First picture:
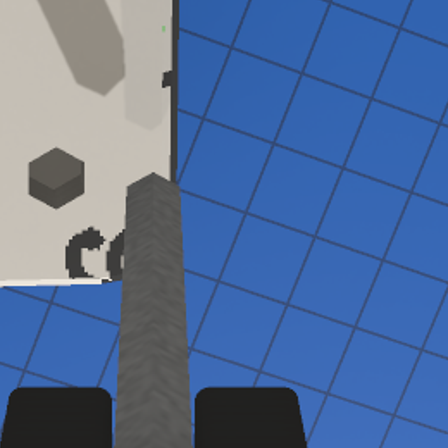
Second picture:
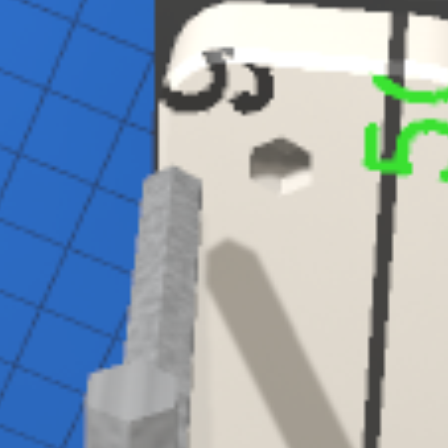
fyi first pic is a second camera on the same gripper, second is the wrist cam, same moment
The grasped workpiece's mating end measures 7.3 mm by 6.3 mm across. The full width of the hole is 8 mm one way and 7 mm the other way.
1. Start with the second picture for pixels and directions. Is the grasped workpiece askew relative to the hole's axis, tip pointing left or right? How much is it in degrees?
5° left

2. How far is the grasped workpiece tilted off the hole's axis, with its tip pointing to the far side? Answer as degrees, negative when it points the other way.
+5

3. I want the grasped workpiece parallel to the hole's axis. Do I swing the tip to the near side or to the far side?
near side
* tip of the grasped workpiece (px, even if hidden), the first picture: (153, 199)
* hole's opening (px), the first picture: (56, 178)
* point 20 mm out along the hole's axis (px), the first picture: (63, 228)
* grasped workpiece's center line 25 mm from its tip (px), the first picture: (153, 287)
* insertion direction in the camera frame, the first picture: [-0.10, -0.17, 0.98]
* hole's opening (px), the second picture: (280, 166)
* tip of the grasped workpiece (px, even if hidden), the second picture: (172, 192)
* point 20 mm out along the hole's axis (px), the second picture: (263, 271)
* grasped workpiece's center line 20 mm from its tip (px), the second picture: (164, 291)
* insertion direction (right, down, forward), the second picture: [0.13, -0.39, 0.91]
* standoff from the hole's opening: 7.9 mm
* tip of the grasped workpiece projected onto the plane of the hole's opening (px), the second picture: (182, 153)
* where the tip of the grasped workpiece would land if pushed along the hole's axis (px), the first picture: (146, 181)

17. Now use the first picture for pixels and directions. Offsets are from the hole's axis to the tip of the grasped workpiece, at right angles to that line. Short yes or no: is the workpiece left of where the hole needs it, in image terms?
No

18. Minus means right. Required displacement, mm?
10.8 mm
